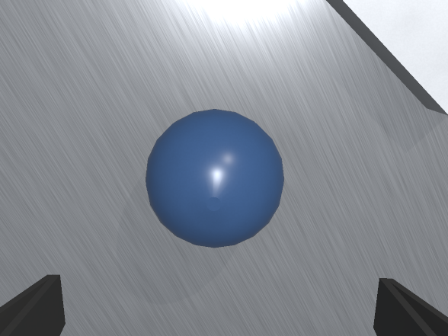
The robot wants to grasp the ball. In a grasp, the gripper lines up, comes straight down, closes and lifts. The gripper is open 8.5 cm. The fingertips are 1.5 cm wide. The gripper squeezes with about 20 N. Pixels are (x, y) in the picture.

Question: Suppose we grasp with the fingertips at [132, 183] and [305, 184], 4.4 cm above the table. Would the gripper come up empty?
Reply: No
